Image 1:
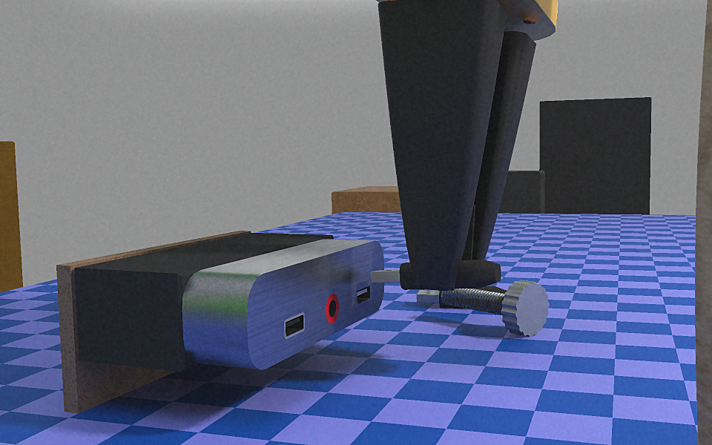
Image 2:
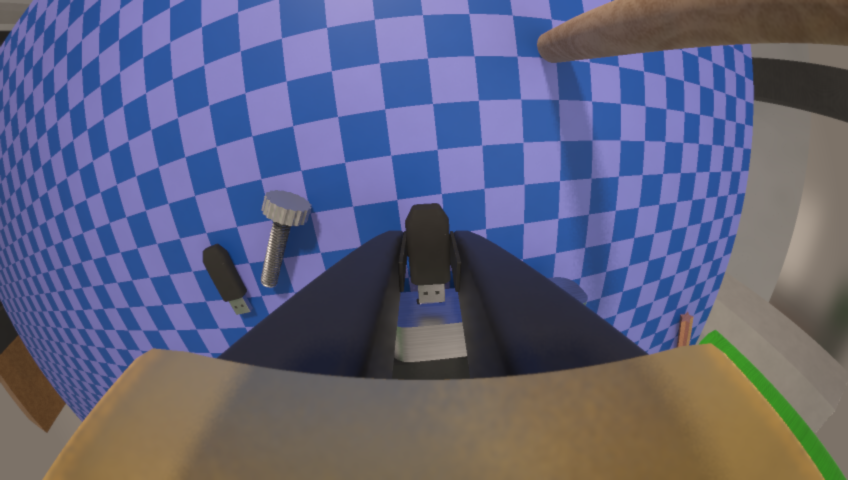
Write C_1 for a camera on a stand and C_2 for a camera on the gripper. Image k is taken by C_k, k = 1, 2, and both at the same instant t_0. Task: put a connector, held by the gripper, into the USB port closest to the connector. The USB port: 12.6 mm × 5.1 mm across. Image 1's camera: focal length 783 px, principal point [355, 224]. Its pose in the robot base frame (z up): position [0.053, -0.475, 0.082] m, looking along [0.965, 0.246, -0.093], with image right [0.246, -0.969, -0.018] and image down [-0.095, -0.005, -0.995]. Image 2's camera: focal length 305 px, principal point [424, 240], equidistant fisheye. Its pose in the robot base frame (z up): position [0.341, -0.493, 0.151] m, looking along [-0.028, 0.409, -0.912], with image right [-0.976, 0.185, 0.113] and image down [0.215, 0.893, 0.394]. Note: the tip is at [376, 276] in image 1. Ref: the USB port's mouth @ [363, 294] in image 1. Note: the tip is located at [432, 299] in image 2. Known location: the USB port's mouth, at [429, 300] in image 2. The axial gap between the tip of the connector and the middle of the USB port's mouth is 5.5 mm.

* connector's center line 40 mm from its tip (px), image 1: [480, 273]
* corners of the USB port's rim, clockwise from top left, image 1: [357, 290], [369, 285], [370, 298], [357, 304]
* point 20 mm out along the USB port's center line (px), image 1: [412, 297]
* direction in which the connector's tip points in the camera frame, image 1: [-0.93, 0.05, 0.36]
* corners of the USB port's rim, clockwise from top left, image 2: [416, 298], [441, 296], [442, 302], [417, 304]
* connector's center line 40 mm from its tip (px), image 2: [426, 221]
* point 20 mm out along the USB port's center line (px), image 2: [428, 265]
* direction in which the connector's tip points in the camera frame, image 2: [0.06, 0.88, 0.46]
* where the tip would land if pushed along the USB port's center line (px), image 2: [432, 309]
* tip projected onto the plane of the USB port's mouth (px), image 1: [362, 275]
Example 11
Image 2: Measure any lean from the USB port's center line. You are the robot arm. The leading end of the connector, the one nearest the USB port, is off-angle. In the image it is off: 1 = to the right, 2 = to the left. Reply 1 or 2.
1
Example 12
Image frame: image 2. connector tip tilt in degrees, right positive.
2
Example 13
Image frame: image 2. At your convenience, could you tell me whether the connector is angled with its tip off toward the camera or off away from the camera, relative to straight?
Away
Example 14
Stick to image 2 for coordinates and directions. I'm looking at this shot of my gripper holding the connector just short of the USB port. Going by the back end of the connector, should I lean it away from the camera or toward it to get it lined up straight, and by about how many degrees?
Away from the camera, 4°
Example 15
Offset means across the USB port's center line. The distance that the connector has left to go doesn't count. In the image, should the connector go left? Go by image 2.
Yes
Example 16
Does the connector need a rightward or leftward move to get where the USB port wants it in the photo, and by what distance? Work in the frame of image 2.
Leftward, 1.3 mm
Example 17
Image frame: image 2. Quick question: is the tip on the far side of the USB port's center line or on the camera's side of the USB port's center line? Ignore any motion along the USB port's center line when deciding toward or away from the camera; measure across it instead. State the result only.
camera's side
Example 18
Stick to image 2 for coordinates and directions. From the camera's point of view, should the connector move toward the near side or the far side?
Toward the far side.
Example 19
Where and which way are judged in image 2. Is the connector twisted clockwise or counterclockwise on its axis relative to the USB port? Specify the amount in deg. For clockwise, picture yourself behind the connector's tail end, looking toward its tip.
clockwise, 6°
